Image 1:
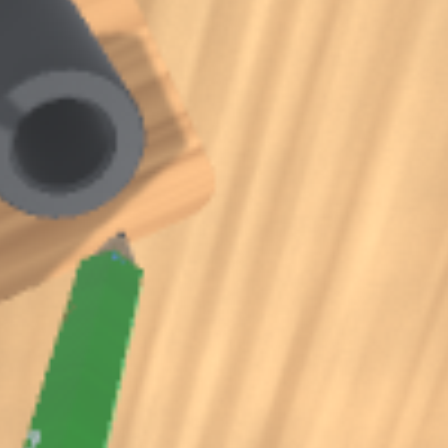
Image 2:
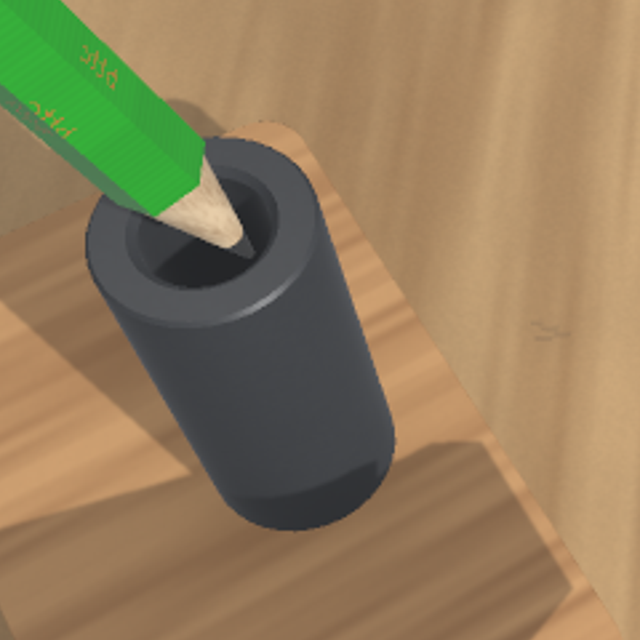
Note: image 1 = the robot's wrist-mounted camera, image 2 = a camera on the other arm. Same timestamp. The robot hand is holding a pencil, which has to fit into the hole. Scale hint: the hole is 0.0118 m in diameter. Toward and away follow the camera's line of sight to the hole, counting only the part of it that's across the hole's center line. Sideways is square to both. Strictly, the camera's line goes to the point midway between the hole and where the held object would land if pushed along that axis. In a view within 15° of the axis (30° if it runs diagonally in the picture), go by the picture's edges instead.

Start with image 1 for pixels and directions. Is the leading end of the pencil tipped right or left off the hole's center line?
Right

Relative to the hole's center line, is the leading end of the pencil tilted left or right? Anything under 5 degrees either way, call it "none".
Right

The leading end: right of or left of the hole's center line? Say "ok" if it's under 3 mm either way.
ok

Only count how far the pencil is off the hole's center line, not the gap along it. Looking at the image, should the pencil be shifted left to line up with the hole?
Yes

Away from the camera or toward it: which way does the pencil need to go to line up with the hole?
toward

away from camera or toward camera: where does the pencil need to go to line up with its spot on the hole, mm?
toward camera, 10 mm
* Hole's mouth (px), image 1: x=62, y=145
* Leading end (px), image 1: x=121, y=233
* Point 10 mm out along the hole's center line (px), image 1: x=77, y=178
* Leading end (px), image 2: x=250, y=254
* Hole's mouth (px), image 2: x=202, y=226
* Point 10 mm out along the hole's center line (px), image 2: x=172, y=161
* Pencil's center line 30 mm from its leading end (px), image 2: x=11, y=36
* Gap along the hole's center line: 8 mm
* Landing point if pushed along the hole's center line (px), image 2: x=270, y=301
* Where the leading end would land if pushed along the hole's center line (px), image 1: x=108, y=206

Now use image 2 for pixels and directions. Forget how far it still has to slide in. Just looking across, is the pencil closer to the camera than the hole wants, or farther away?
closer

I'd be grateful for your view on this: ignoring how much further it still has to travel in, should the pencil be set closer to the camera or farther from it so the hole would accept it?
farther
